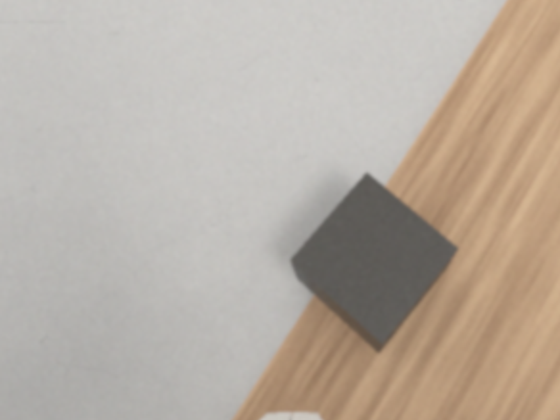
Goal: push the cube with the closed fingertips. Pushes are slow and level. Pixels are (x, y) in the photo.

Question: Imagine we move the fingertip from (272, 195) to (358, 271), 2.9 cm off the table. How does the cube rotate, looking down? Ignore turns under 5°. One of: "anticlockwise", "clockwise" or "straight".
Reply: anticlockwise
